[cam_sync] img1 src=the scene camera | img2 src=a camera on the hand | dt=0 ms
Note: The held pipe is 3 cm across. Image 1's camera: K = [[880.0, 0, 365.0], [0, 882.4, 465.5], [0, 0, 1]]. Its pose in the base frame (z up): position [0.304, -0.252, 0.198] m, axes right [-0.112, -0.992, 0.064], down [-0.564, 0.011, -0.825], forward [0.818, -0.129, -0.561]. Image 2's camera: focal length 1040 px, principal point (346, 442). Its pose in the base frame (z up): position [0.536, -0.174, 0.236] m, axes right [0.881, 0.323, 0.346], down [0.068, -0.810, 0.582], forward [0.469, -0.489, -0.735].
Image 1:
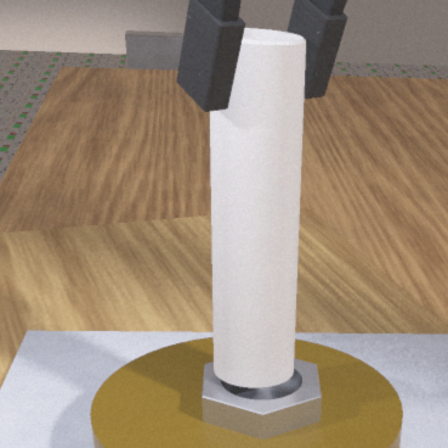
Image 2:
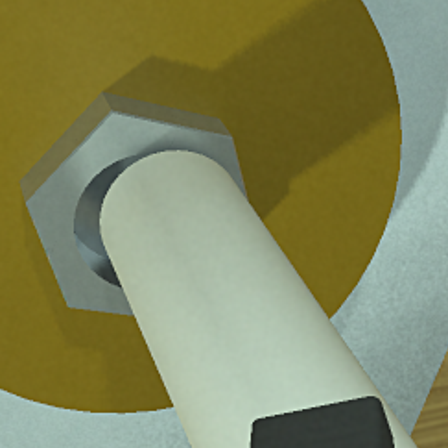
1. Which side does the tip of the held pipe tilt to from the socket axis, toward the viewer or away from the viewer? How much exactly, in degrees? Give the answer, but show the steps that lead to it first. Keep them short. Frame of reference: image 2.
If it were straight, the held pipe would be seen about 28° from end-on
It's seen about 30° from end-on
Its tail end leans 30 - 28 = 2° away from the viewer, so its tip points toward the viewer
Final answer: Toward, 2°
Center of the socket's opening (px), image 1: (261, 379)
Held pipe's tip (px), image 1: (253, 369)
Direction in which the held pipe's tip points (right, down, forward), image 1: [-0.08, 0.84, 0.53]
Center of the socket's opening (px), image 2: (148, 224)
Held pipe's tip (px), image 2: (172, 220)
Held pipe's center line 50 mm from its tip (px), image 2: (244, 349)
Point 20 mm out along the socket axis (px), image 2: (170, 269)
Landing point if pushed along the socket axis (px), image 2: (170, 215)
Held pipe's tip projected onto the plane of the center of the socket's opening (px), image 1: (254, 374)

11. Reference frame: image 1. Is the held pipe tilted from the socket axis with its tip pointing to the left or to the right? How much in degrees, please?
Left, 1°

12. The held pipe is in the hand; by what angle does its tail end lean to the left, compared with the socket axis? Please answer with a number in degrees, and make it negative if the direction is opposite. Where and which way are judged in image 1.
-1

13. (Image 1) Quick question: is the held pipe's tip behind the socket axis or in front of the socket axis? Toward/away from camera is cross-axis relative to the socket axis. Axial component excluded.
Behind

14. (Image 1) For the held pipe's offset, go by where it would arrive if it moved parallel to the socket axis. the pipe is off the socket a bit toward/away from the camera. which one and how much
away, 3.9 mm
